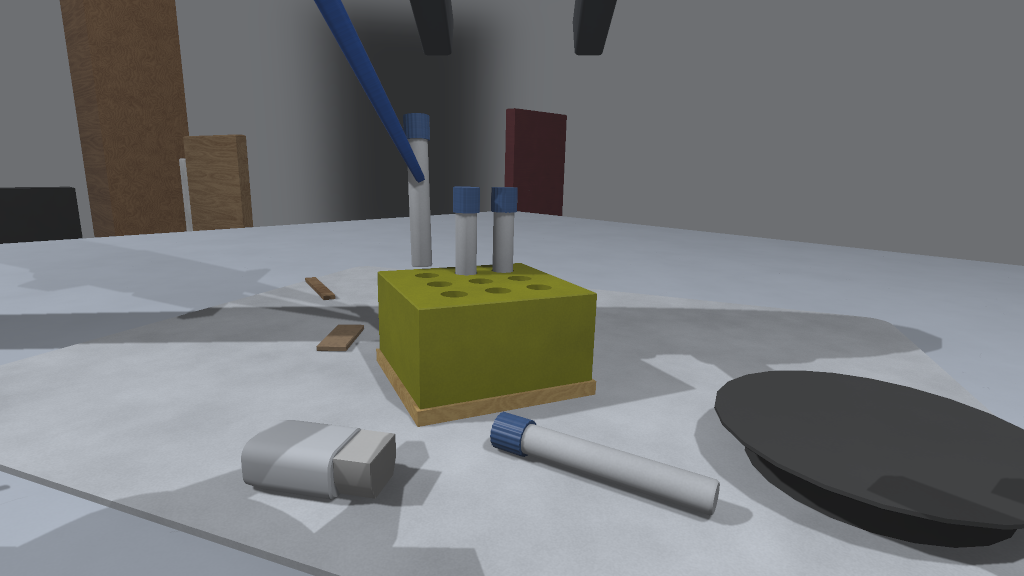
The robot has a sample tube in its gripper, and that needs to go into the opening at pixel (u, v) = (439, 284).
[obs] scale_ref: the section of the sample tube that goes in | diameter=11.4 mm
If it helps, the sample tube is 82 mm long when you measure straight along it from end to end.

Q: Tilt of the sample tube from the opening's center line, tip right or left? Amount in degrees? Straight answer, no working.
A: Right, 1.7°

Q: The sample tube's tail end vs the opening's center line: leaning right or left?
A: Left

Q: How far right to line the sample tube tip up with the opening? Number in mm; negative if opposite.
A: 9.0

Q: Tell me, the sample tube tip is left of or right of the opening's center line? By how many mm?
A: Left, 9.0 mm

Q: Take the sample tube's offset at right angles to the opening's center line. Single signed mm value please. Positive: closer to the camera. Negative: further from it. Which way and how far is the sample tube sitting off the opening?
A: -41.3

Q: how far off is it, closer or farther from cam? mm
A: farther, 41.3 mm
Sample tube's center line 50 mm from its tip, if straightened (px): (421, 175)
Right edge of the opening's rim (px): (452, 284)

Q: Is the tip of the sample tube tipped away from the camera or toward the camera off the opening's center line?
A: Toward

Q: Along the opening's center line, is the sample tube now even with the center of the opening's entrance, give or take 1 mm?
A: Yes
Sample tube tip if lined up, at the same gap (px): (439, 282)
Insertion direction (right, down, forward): [-0.03, 0.97, 0.23]
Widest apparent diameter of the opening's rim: 26 px
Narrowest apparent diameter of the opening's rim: 6 px
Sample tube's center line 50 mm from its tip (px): (418, 175)
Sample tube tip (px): (422, 266)
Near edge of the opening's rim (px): (439, 286)
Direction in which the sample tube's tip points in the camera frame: [0.02, 0.99, 0.11]
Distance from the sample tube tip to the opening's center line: 42.3 mm
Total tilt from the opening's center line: 7.5°
